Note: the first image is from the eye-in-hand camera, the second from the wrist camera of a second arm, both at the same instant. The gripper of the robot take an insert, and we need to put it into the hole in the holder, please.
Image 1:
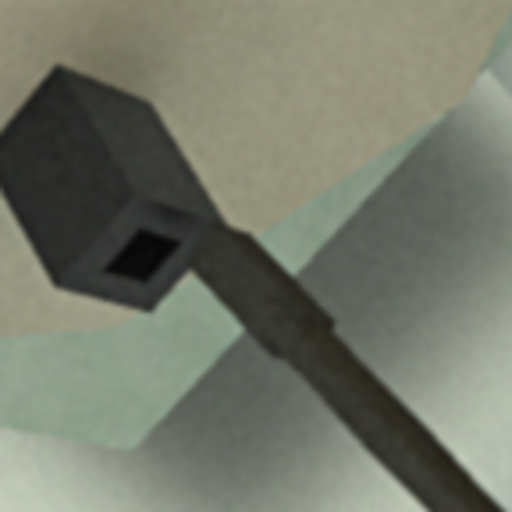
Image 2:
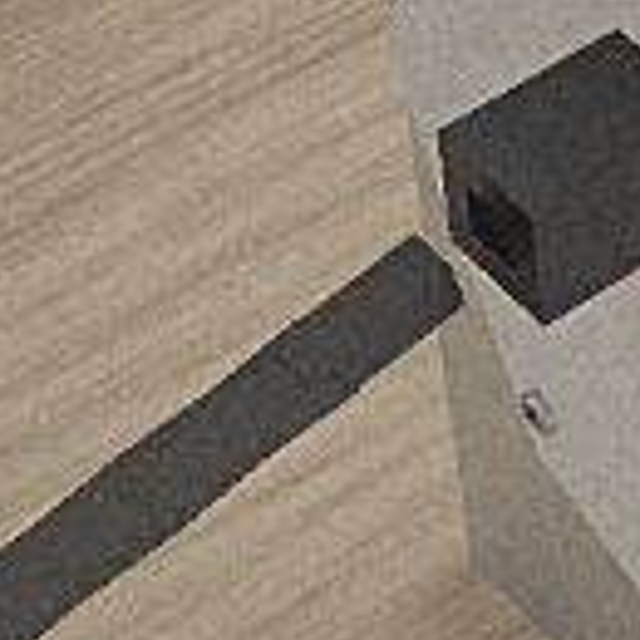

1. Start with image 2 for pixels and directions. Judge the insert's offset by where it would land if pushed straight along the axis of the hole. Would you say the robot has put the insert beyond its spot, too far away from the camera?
Yes
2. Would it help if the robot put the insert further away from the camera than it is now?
No
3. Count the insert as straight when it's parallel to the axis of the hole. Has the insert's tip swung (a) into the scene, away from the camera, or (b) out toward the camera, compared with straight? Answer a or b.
b
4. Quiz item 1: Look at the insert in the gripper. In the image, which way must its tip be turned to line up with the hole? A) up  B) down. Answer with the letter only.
B
